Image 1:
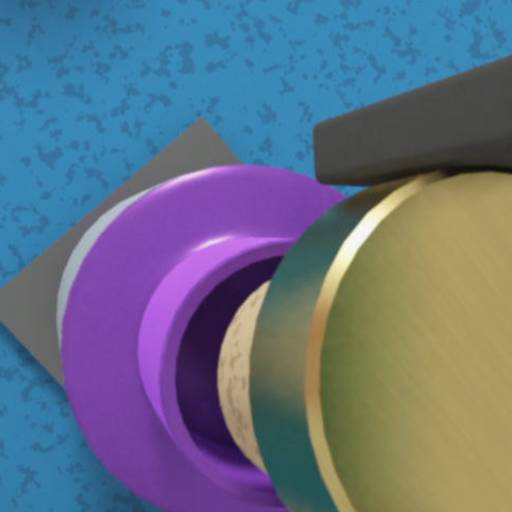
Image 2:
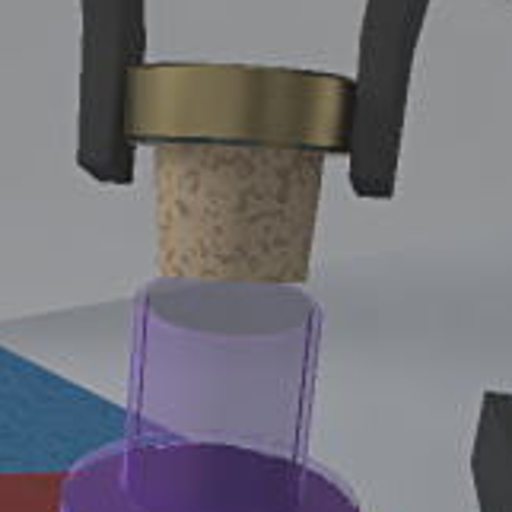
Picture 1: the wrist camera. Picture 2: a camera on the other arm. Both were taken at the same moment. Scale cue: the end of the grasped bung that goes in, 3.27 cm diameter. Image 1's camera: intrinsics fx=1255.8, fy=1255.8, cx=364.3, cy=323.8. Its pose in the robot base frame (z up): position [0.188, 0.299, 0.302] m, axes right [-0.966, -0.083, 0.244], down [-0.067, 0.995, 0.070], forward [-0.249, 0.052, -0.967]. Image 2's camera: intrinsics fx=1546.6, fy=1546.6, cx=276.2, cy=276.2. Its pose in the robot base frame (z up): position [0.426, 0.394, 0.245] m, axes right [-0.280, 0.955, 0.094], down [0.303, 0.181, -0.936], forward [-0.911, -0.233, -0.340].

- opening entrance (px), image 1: (297, 375)
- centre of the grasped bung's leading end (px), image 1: (318, 377)
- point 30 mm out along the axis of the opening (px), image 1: (348, 405)
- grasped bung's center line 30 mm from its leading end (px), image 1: (448, 379)
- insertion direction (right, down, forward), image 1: [-0.24, -0.07, 0.97]
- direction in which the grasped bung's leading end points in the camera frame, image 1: [-0.51, 0.03, 0.86]
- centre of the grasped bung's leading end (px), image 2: (232, 277)
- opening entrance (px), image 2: (229, 303)
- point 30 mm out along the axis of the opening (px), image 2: (242, 155)
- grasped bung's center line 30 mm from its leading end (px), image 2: (241, 124)
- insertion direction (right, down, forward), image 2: [-0.09, 0.94, 0.34]
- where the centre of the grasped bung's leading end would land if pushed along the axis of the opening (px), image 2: (230, 299)
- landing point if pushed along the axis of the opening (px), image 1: (311, 373)

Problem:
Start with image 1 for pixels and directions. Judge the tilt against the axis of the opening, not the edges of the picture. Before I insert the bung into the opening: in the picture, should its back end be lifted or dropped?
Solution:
Dropped

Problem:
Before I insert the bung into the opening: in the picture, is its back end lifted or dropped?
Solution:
Lifted

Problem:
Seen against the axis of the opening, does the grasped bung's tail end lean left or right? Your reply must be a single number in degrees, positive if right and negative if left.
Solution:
17

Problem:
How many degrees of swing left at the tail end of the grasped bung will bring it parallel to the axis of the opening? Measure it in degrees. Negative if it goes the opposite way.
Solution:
17
